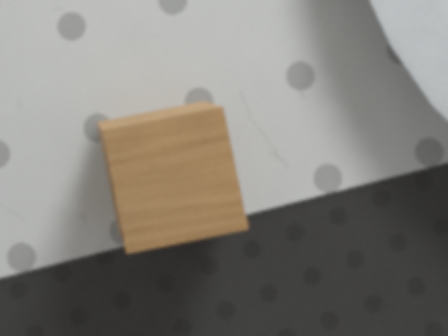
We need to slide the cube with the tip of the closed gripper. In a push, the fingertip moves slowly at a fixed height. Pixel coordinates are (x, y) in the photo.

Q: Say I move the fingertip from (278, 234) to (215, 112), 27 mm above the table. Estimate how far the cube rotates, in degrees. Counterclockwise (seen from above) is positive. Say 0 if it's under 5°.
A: 12
